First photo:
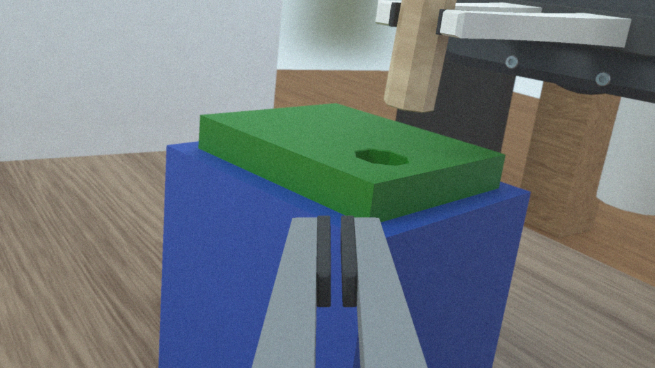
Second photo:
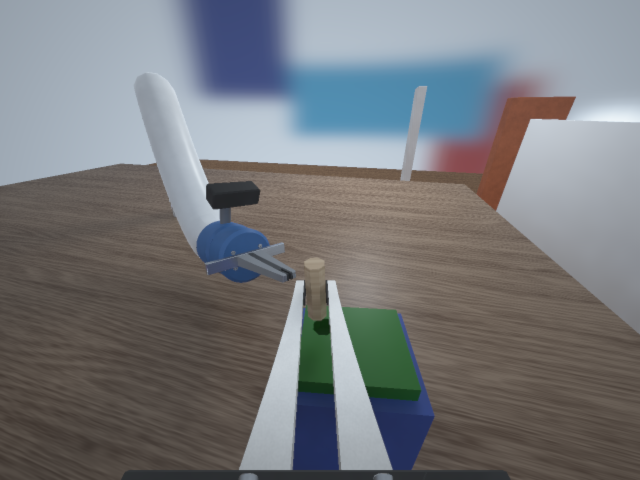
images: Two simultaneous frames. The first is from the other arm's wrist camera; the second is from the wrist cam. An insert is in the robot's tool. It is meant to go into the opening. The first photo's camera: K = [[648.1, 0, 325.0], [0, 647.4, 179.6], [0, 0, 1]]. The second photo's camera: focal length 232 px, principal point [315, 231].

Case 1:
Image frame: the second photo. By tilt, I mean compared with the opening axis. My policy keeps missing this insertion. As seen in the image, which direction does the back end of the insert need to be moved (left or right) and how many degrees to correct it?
Right, 3 degrees
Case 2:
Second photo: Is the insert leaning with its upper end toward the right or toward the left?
Its upper end is leaning toward the left.
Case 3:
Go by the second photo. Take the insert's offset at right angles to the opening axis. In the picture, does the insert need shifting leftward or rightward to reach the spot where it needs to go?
It needs shifting rightward.
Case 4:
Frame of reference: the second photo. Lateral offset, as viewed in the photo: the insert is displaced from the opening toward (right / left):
Left
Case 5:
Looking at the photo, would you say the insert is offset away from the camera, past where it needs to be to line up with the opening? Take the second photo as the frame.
No
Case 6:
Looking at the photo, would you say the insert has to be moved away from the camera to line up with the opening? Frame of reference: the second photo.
Yes
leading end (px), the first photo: [408, 105]
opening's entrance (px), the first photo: [382, 156]
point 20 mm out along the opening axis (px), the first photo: [392, 82]
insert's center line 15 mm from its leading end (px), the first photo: [419, 48]
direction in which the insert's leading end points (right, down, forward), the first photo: [-0.15, 0.93, 0.34]
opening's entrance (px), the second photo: [323, 326]
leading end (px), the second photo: [317, 313]
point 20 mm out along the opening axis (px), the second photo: [323, 305]
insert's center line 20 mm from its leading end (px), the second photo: [315, 290]
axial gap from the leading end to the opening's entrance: 14.6 mm
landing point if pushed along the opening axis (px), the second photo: [317, 328]
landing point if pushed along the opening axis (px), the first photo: [399, 159]
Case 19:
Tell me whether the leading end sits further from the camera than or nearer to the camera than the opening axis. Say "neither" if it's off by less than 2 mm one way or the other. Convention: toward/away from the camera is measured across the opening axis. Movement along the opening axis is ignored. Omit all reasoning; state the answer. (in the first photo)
neither
